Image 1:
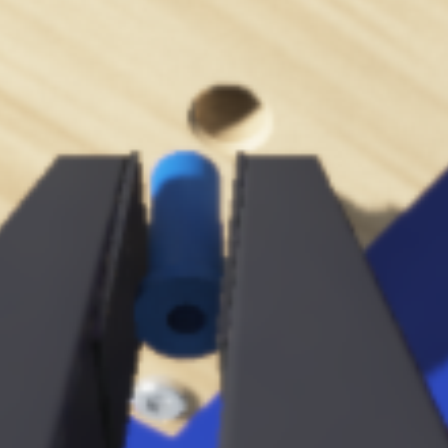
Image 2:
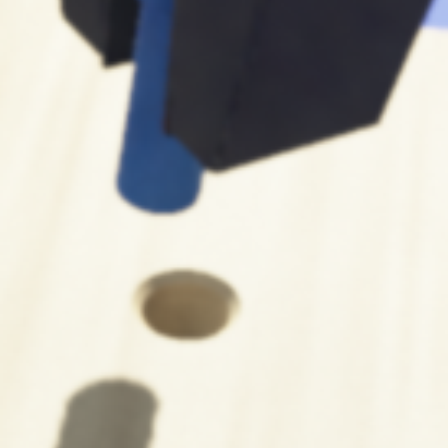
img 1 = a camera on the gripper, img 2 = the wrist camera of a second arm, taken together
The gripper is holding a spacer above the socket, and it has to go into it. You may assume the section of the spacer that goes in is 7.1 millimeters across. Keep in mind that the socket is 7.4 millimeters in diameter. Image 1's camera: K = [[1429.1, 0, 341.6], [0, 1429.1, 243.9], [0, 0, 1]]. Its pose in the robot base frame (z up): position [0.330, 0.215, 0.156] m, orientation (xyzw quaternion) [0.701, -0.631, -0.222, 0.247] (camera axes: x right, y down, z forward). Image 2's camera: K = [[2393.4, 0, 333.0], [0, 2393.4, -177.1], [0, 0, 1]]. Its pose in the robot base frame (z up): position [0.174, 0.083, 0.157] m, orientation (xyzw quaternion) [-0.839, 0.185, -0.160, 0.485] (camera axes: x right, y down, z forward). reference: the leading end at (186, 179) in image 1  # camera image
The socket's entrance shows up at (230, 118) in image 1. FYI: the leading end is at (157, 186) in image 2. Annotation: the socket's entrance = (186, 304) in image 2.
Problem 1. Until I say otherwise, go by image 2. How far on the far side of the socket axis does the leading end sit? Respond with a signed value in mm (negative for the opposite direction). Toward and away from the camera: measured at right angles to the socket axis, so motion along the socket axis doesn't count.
3
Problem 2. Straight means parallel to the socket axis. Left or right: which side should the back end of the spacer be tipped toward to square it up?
Left
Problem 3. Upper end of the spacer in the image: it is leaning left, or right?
right
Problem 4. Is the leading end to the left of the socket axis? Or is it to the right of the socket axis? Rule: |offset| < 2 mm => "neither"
Left
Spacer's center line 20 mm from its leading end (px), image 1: (186, 303)
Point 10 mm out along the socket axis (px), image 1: (224, 174)
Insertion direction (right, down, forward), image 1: [0.00, -0.63, 0.78]
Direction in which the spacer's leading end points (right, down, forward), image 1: [-0.09, -0.59, 0.80]
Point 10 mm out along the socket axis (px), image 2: (194, 206)
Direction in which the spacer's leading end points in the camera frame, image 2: [-0.17, 0.84, 0.52]
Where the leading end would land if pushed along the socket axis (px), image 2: (151, 280)
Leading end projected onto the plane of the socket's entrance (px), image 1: (193, 126)
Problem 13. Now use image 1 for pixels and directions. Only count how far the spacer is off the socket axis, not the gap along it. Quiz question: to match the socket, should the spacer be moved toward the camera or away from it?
Toward it
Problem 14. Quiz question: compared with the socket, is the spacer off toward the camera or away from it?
Away from it
